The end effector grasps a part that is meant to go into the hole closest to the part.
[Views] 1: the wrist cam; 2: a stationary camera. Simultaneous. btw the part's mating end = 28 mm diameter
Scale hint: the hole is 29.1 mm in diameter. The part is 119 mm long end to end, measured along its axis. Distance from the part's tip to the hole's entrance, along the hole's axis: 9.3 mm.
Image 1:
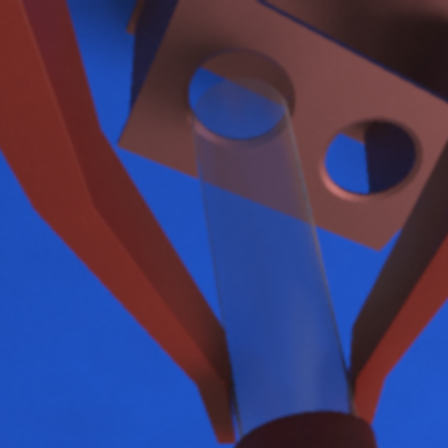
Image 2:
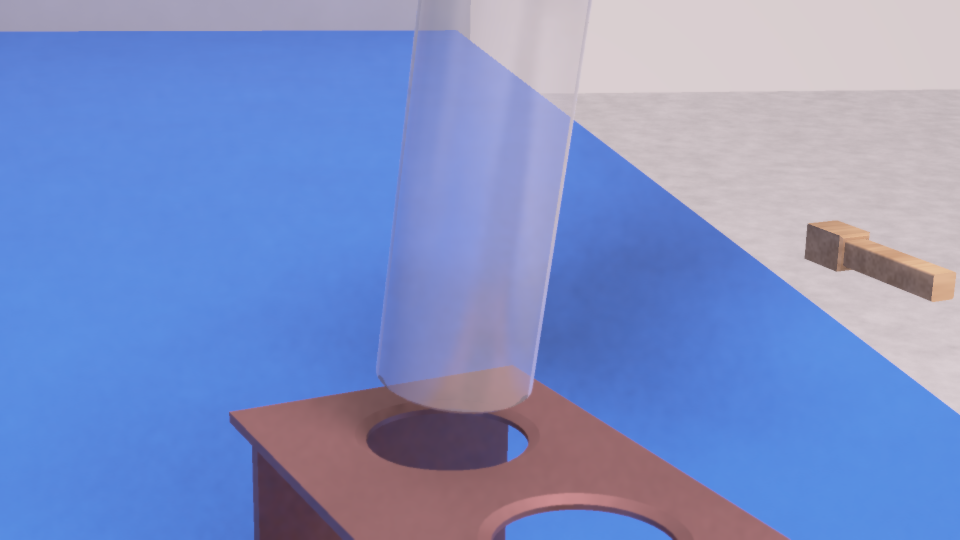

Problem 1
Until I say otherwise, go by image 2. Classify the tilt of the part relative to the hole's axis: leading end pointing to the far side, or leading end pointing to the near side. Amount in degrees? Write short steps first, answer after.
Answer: If it were straight, the part would be seen about 70° from end-on
It's seen about 66° from end-on
Its tail end leans 70 - 66 = 4° to the near side, so its leading end points to the far side
Answer: Far side, 4°
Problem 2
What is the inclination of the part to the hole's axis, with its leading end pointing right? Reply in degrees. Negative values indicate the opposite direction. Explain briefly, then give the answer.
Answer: Leading end at [453, 382]
50 mm back along its center line: [490, 109]
If it were straight, that would be at [457, 102]
The difference has a component of 32.3 px right
At about 5.98 px/mm, that's 32.3 / 5.98 = 5.4 mm
Its tail end leans asin(5.4 / 50) = 6° that way, so its leading end points left
Answer: -6
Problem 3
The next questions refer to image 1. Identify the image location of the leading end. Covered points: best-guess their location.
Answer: [239, 120]
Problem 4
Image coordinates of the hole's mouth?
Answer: [239, 101]
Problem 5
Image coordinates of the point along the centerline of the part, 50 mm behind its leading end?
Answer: [265, 255]
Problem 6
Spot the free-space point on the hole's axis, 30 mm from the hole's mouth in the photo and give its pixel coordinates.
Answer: [239, 177]
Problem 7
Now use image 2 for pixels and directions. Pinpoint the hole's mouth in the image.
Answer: [447, 433]
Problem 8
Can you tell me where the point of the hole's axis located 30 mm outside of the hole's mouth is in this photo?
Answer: [449, 271]
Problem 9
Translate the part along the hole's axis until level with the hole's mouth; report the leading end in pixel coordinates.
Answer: [452, 430]
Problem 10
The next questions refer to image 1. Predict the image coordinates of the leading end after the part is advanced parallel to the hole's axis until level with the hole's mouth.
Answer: [239, 97]
